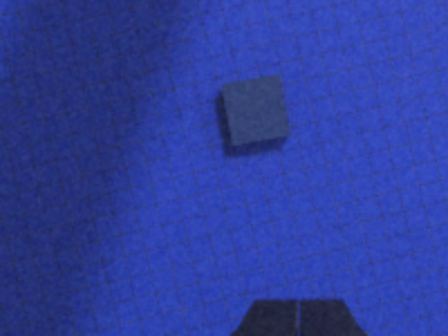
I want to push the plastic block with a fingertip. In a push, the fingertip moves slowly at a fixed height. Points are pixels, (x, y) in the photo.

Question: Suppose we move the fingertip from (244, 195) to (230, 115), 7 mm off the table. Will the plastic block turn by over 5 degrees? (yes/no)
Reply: yes
